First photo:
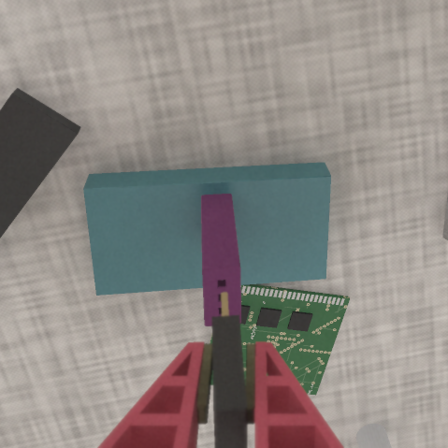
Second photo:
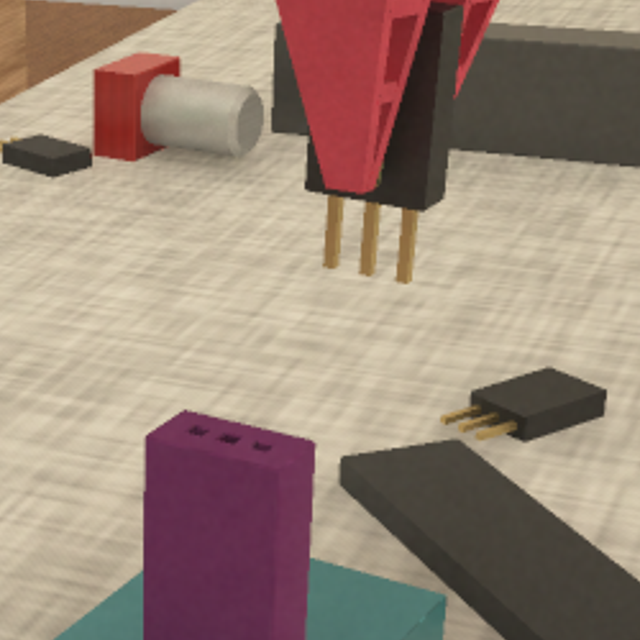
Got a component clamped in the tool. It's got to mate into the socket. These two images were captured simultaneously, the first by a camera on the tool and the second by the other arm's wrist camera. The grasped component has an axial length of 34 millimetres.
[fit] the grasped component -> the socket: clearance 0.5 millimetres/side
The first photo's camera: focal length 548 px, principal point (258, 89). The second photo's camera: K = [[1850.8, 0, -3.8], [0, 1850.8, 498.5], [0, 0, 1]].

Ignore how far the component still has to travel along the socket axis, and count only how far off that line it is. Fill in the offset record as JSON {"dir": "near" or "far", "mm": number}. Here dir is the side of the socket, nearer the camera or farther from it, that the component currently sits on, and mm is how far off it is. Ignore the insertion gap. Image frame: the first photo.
{"dir": "near", "mm": 19}
